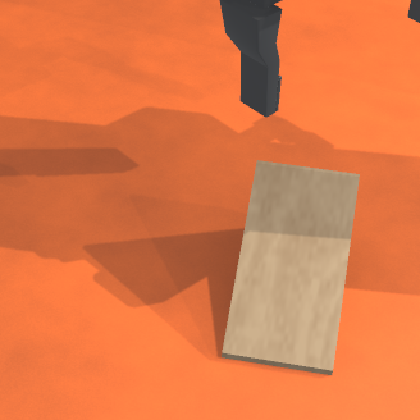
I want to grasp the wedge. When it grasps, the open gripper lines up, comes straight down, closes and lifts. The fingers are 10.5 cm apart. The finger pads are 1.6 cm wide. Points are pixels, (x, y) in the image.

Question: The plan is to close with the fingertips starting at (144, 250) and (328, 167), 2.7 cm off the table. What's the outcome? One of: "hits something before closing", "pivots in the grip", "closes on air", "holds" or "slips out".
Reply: slips out
